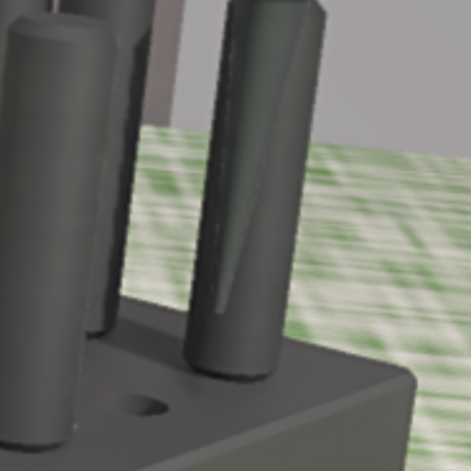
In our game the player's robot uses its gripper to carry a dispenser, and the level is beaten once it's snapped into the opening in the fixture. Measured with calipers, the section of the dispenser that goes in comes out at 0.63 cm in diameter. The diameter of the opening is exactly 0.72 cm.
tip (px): [217, 310]
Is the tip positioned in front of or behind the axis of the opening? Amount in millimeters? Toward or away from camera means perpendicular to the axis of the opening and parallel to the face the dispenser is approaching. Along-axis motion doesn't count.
0 mm
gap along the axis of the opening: 9 mm
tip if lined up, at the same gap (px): [142, 300]
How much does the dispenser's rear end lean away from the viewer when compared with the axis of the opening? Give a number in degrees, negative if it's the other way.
-7
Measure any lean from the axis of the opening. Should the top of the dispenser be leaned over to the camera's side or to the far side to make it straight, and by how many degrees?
To the far side, 7 degrees.
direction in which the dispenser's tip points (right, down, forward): [-0.13, 0.91, 0.39]
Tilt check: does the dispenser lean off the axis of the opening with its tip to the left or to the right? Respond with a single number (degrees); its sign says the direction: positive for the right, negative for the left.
-2
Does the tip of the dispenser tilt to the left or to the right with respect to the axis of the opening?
left
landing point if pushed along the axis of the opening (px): [203, 414]
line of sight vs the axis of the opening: 75°
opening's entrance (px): [129, 404]
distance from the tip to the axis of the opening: 7 mm
